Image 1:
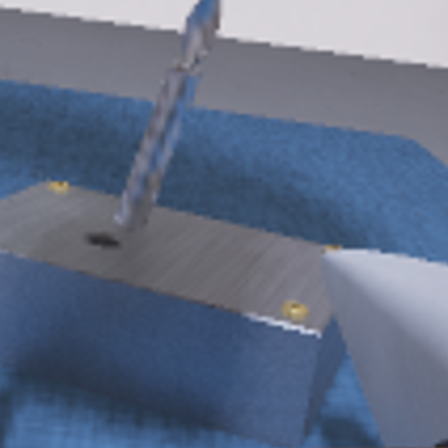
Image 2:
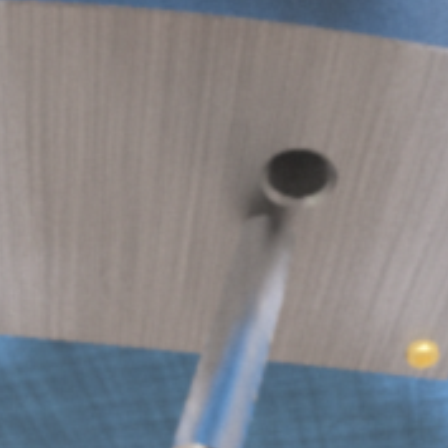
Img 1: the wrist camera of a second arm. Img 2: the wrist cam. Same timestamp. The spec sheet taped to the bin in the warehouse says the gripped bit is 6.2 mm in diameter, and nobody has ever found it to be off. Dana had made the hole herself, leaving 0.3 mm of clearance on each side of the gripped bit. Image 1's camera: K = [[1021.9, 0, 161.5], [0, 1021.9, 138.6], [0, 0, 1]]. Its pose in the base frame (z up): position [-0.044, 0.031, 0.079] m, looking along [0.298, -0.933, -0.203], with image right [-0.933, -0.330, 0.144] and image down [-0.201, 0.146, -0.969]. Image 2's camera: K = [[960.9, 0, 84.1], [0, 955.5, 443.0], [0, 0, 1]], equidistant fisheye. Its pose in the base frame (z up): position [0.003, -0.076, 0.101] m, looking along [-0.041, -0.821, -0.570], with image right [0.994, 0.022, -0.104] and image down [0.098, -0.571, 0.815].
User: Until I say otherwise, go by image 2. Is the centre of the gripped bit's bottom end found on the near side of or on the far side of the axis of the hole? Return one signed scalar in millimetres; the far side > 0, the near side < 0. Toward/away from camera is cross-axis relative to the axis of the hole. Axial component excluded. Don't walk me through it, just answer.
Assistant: +6.2

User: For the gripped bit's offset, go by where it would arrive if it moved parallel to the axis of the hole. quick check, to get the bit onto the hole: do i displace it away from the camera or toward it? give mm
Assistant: toward the camera, 6.2 mm

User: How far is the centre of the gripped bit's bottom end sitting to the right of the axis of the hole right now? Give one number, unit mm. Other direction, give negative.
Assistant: -3.6

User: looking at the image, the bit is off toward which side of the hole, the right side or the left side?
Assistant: the left side

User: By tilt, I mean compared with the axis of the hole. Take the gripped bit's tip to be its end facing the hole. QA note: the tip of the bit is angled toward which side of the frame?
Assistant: Right

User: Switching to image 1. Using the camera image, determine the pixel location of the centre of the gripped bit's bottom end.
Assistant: (129, 225)

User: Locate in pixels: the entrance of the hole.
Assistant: (103, 239)

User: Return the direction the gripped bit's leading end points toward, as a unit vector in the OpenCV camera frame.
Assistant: [-0.33, 0.91, 0.25]

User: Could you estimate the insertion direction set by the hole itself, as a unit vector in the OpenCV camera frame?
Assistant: [-0.14, 0.97, 0.20]

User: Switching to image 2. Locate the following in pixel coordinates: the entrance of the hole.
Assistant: (298, 178)

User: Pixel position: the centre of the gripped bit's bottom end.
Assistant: (269, 234)

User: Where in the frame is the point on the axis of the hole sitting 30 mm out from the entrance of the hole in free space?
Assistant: (314, 401)

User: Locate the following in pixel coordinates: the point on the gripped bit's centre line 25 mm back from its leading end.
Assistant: (219, 407)

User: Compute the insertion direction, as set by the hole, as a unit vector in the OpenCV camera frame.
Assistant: [0.10, -0.82, 0.57]

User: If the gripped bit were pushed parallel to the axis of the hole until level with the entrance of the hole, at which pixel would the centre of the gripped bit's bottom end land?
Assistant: (268, 223)

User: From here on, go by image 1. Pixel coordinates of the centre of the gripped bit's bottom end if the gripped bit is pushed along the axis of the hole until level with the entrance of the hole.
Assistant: (127, 233)
